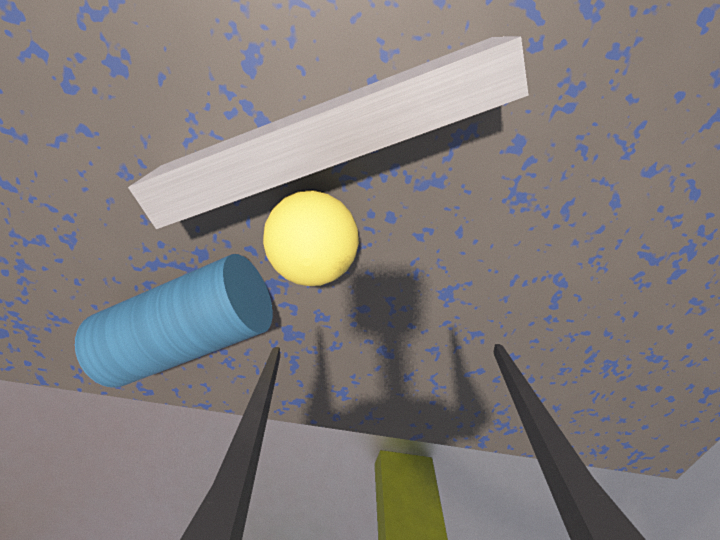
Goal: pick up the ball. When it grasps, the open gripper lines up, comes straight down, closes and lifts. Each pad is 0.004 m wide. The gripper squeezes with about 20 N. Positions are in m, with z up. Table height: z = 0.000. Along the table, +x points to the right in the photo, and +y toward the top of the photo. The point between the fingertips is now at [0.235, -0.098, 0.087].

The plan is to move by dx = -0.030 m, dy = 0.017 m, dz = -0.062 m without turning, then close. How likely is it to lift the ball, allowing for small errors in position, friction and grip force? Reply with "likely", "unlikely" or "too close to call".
too close to call
